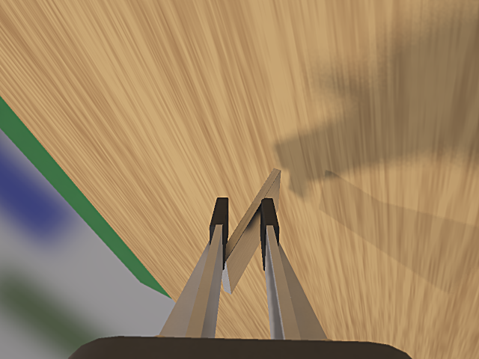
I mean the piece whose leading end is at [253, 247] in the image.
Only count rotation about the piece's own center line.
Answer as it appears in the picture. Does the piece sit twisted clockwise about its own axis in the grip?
yes

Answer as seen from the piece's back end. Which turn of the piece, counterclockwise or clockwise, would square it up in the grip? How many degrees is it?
27 deg counterclockwise

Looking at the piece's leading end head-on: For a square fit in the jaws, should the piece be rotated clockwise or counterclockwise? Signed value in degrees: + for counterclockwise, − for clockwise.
-27
